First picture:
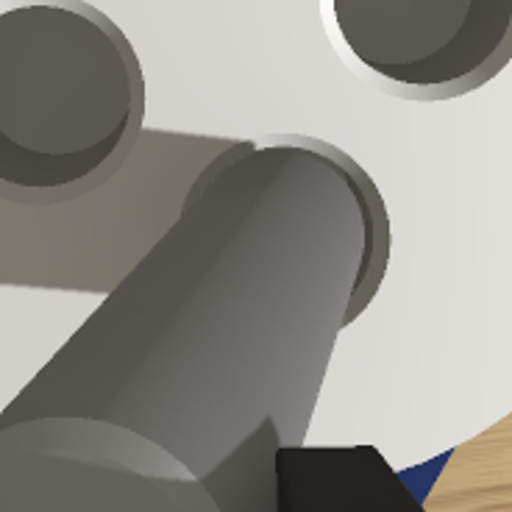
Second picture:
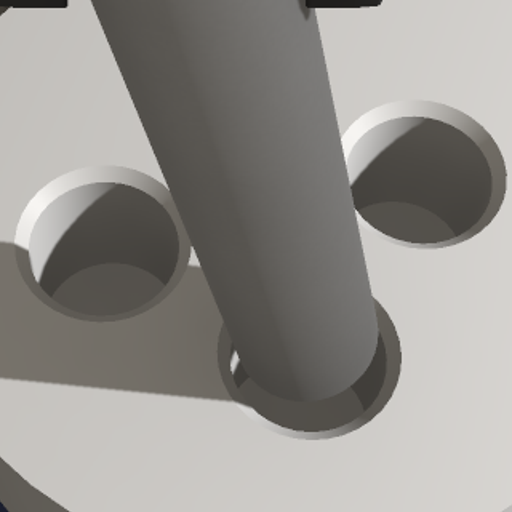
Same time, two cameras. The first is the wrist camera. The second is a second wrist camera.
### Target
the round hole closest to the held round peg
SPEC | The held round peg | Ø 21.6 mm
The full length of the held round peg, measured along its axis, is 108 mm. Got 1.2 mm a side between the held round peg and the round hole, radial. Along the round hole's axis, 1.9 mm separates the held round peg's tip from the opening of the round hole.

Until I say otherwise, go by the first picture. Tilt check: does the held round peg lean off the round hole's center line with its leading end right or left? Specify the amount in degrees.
right, 11°
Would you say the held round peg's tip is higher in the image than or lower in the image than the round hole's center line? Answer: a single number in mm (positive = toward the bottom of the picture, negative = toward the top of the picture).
-1.5
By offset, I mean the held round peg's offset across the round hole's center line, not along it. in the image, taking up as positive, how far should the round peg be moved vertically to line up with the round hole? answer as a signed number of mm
-1.5 mm
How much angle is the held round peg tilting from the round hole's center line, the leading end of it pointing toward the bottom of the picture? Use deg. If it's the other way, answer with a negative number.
-1
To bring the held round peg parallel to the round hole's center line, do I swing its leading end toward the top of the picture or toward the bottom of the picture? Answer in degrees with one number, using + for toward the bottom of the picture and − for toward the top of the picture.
1
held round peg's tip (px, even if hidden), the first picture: (282, 230)
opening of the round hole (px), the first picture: (283, 239)
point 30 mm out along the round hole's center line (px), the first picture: (302, 294)
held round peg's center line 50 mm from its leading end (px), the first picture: (220, 337)
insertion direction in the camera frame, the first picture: [0.00, -0.01, 1.00]
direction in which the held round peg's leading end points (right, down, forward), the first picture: [0.18, -0.02, 0.98]
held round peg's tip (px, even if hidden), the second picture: (307, 338)
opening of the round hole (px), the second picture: (309, 352)
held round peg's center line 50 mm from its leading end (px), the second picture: (259, 178)
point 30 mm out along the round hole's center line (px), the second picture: (324, 263)
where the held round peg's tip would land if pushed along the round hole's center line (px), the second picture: (306, 343)
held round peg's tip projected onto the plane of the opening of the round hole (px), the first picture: (281, 228)
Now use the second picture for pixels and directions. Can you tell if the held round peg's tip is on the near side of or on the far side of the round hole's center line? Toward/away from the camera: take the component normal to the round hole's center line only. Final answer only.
far side
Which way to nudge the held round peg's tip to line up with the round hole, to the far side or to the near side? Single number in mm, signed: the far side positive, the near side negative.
-1.5
